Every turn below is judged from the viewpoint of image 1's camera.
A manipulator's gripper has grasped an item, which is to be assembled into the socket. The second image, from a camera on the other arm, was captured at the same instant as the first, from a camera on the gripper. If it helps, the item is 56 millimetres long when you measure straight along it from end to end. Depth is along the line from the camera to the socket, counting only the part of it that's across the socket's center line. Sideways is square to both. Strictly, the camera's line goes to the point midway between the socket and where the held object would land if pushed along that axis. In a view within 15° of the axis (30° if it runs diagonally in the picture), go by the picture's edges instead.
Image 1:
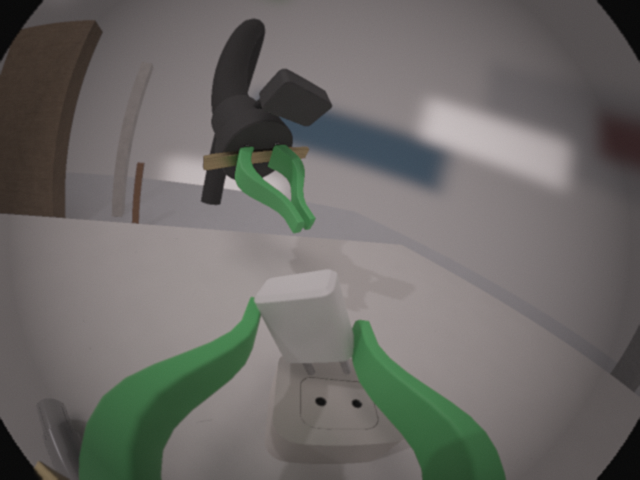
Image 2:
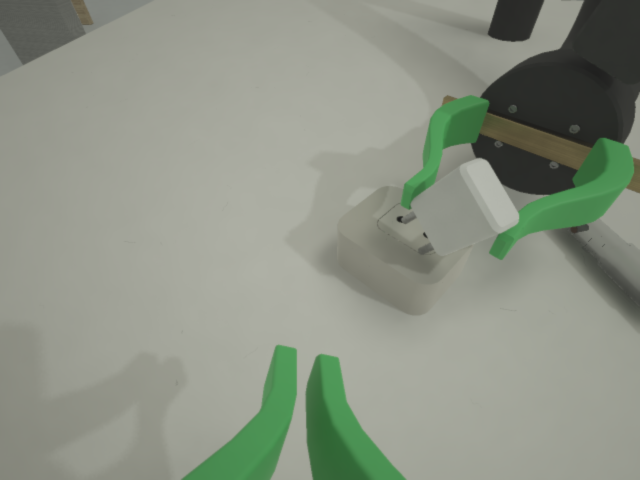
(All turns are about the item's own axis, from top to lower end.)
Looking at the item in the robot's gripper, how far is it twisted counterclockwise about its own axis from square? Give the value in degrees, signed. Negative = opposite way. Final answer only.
-14
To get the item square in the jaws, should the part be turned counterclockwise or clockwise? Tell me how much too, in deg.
counterclockwise, 14°
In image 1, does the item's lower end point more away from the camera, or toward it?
away
